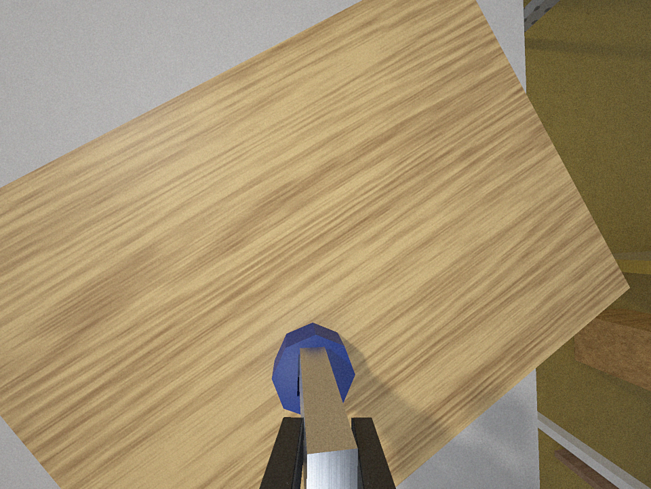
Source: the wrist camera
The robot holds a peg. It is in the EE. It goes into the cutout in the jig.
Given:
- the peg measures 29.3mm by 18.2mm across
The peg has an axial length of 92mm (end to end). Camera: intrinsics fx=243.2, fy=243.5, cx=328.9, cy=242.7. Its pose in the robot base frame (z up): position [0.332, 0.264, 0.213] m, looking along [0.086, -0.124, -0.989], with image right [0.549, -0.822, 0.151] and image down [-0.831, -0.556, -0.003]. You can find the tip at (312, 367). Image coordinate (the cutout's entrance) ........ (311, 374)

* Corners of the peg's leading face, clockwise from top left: (299, 348), (324, 346), (324, 387), (299, 389)
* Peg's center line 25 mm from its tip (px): (315, 387)
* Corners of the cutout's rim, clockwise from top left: (298, 354), (324, 353), (323, 394), (297, 396)
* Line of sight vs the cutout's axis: 28°
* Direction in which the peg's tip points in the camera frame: [-0.15, 0.02, 0.99]
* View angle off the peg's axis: 26°
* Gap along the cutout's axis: 6 mm
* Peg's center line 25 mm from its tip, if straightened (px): (315, 387)
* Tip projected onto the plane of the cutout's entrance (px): (311, 363)
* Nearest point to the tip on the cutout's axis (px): (311, 379)
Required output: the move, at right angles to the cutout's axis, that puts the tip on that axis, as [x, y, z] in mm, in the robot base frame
[-7.1, -4.3, 0.0]
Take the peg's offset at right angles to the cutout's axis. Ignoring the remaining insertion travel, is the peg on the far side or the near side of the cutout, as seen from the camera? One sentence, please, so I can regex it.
It is on the near side.
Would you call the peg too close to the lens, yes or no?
Yes
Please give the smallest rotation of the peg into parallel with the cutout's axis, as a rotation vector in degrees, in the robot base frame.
[1, -1, 0]
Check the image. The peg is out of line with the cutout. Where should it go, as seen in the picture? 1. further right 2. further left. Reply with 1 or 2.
2
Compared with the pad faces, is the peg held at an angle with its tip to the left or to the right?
Left
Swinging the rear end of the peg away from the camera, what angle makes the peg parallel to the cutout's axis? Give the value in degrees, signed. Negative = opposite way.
1
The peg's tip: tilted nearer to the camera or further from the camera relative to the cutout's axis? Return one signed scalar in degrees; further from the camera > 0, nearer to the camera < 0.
1
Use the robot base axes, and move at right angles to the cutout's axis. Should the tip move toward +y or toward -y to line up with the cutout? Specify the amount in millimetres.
4 mm -y
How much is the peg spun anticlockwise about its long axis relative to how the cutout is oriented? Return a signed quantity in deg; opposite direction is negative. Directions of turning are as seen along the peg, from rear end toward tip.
1
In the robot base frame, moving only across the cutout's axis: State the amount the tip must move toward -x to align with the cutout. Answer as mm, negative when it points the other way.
7
